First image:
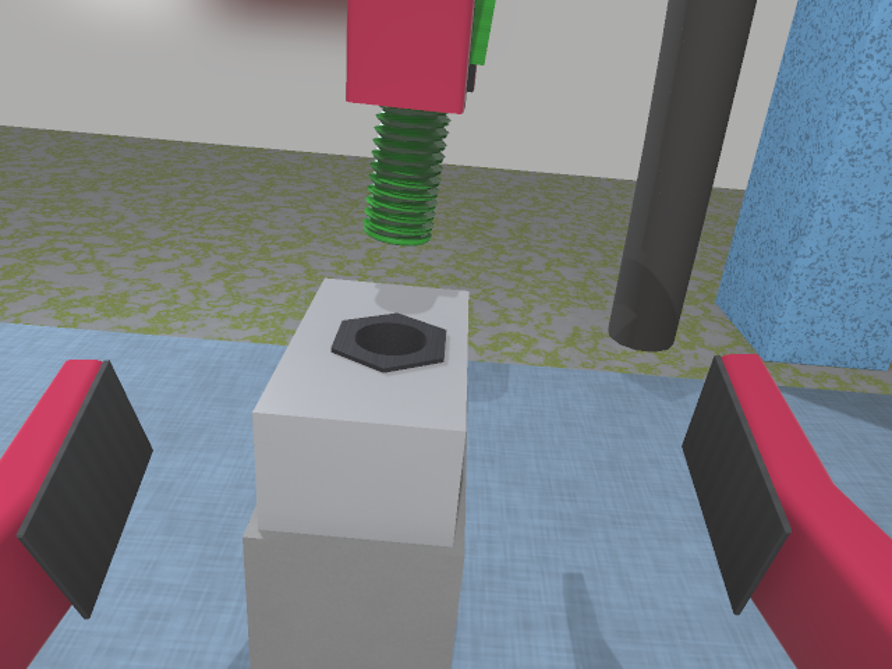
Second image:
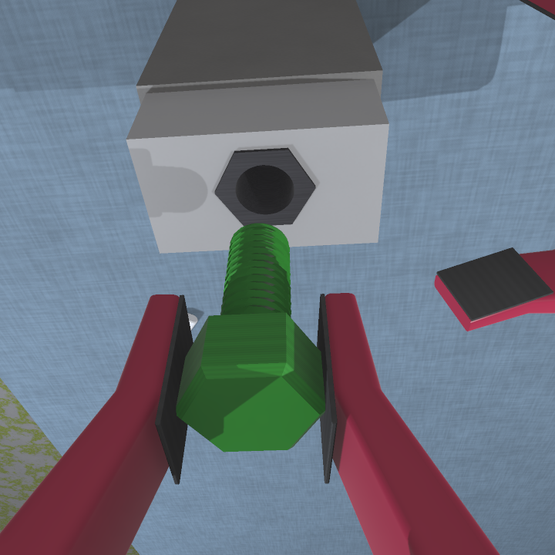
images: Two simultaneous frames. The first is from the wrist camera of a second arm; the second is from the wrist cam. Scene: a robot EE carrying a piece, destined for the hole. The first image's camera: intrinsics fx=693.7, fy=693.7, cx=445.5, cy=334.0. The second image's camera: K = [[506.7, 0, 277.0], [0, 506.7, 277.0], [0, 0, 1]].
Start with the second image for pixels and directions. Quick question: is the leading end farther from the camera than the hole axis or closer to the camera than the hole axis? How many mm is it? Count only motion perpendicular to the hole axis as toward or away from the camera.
0 mm

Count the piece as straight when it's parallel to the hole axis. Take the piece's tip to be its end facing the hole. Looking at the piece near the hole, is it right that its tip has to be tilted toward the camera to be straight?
Yes

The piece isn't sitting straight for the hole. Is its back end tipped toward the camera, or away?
Toward

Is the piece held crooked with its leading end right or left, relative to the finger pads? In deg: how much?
0 degrees
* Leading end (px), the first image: (397, 234)
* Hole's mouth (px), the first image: (391, 338)
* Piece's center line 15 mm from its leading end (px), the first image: (406, 168)
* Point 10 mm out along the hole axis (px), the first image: (393, 300)
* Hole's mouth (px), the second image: (264, 190)
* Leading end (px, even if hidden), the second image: (259, 246)
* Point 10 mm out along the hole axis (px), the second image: (264, 210)
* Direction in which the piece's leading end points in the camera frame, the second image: [0.01, -0.63, 0.78]
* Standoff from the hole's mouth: 26 mm
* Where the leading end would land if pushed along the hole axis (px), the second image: (261, 190)
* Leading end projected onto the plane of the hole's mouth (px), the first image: (391, 336)
